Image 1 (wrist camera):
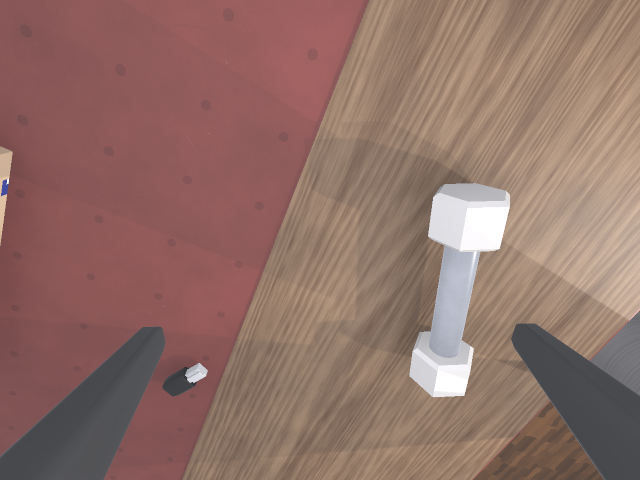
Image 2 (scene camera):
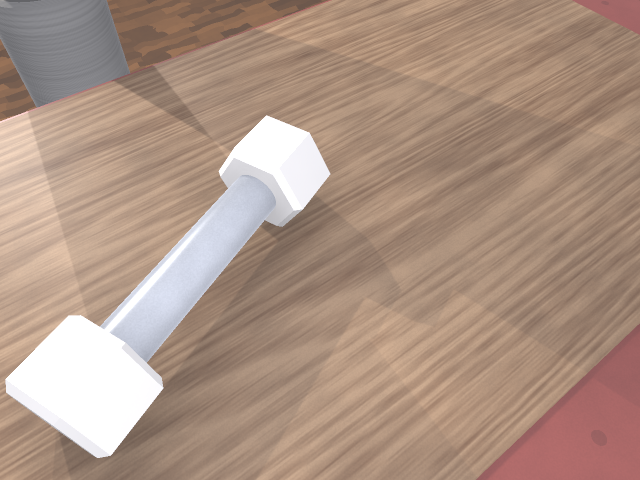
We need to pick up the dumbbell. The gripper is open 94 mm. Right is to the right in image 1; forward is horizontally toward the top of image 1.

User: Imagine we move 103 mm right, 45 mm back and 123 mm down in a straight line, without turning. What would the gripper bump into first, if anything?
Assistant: Nothing
